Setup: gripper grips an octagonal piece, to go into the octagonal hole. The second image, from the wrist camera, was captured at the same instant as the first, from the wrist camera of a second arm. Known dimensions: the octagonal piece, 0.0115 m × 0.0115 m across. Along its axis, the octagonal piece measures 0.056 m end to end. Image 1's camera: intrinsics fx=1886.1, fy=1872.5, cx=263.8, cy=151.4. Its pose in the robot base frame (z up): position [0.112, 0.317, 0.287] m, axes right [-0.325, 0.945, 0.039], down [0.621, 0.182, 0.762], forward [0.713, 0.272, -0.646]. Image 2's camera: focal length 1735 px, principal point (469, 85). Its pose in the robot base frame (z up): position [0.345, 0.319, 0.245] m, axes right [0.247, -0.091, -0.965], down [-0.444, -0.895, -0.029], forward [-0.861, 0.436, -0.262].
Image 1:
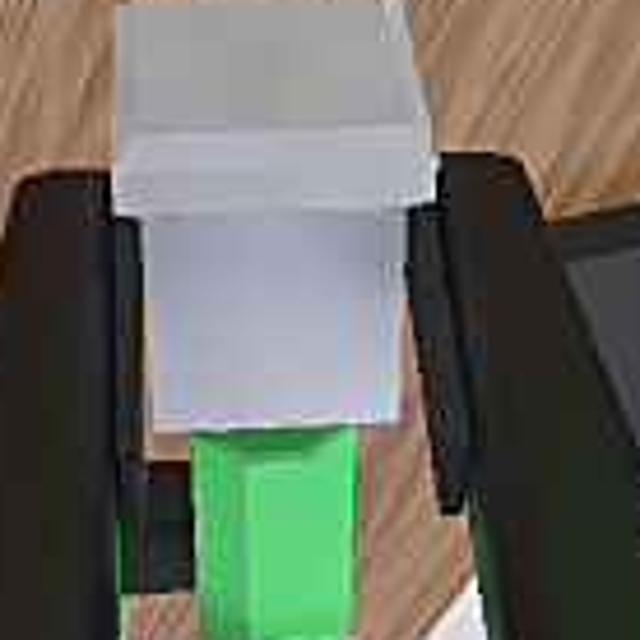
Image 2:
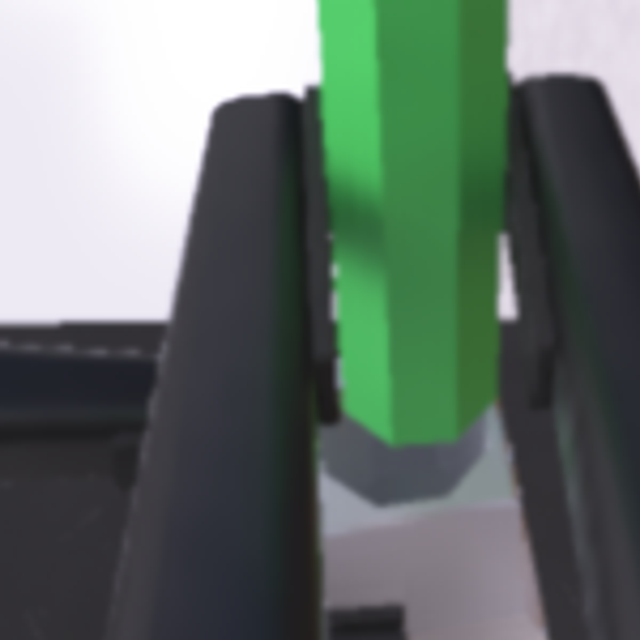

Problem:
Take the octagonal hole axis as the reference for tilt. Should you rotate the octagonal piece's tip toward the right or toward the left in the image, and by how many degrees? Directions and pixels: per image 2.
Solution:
Toward the right, 3°

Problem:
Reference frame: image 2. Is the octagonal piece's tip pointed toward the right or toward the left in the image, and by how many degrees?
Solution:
Toward the left, 3°

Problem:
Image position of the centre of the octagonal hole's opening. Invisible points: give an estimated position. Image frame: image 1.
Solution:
(270, 351)

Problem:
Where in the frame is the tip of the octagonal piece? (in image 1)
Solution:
(270, 398)

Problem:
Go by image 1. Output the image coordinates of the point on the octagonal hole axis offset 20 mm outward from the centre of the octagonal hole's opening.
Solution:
(273, 552)

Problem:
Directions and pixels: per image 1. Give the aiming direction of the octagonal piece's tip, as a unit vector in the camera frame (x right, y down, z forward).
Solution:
[-0.01, -0.78, -0.62]

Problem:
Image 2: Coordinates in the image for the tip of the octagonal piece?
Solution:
(418, 382)

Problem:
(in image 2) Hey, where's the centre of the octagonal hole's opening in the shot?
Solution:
(402, 429)

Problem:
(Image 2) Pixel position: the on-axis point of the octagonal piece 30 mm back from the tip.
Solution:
(413, 110)

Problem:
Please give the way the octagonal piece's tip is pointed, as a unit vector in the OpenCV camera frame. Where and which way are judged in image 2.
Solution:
[-0.01, 0.71, 0.71]

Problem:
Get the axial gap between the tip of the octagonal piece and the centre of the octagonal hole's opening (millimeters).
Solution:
6.0 mm

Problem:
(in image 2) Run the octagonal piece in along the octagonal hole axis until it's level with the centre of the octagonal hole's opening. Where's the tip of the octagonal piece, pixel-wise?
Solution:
(423, 426)

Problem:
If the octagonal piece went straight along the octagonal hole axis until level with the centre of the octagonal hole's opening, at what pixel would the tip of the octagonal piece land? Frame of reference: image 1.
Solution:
(269, 335)
